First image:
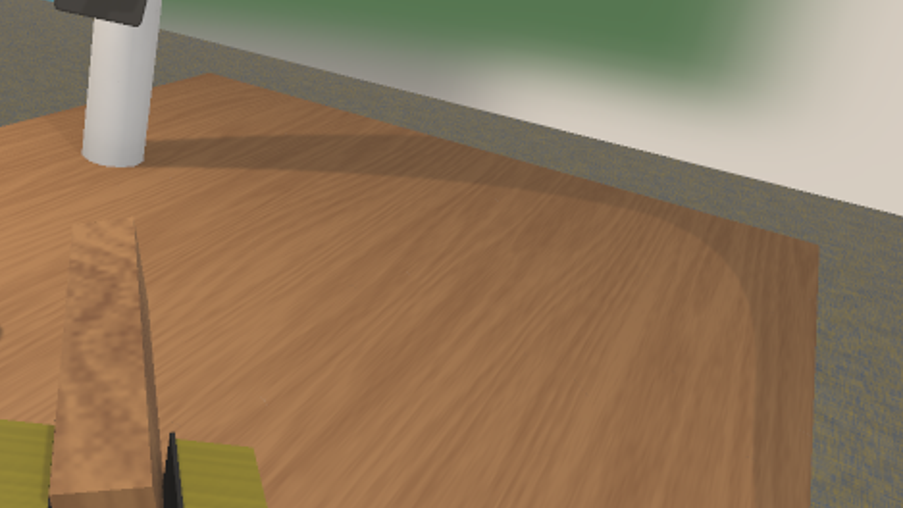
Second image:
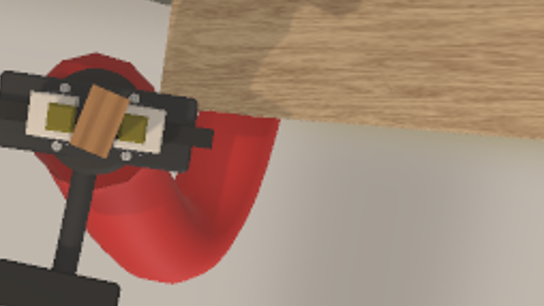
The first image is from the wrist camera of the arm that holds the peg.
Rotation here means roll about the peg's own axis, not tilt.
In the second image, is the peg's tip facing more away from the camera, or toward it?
toward
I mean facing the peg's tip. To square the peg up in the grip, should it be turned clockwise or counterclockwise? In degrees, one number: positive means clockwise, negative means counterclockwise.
-14
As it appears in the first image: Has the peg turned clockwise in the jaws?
no
